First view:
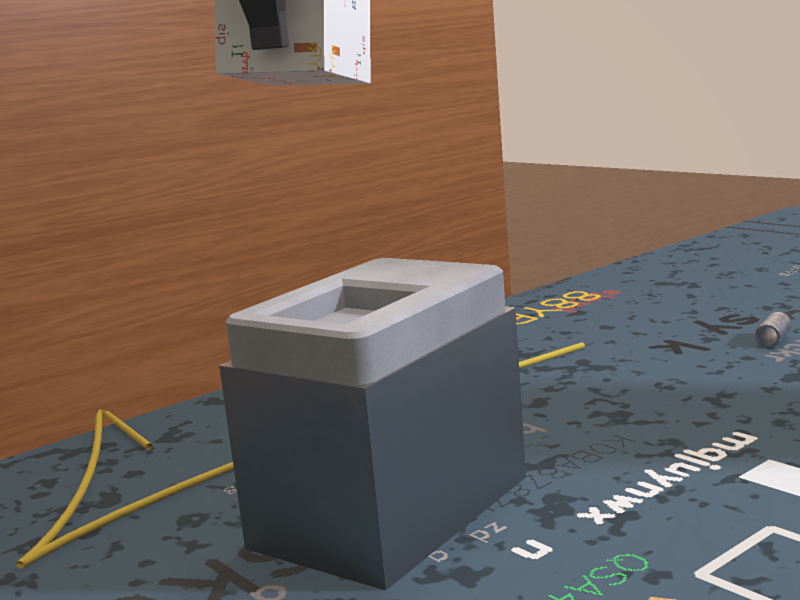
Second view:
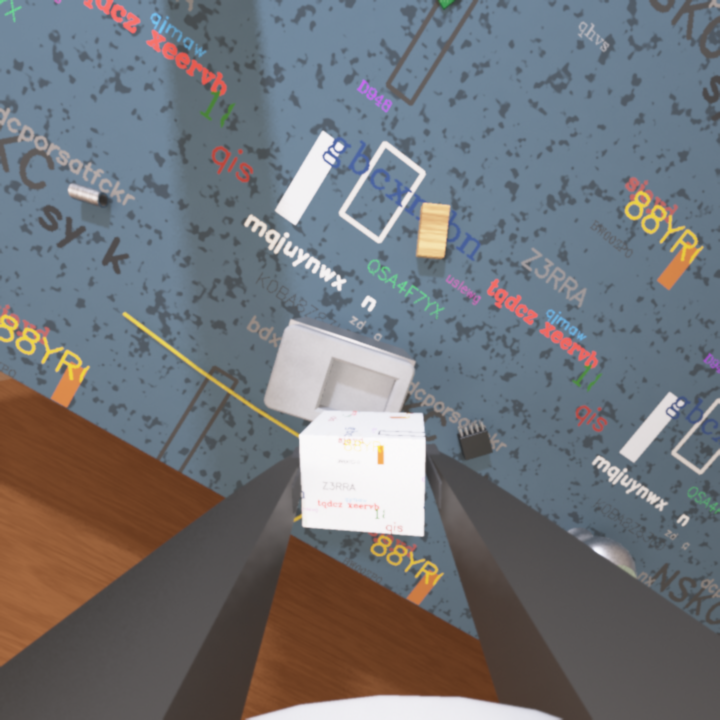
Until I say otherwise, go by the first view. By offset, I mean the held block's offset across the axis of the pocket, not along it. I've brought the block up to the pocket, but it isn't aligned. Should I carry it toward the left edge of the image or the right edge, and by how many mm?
The right edge, 7.0 mm
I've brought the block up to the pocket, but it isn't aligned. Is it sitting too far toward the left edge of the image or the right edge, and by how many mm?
The left edge, 7.0 mm
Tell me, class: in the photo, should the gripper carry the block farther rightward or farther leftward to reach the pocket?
It should carry it farther rightward.
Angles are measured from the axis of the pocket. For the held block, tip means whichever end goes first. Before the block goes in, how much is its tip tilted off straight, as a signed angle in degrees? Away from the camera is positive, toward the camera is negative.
-8°
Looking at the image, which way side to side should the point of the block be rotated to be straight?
Right
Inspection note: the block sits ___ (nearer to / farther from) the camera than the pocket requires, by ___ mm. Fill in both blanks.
Nearer to, 5.6 mm
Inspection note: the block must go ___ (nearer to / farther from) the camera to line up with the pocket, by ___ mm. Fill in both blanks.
Farther from, 5.6 mm
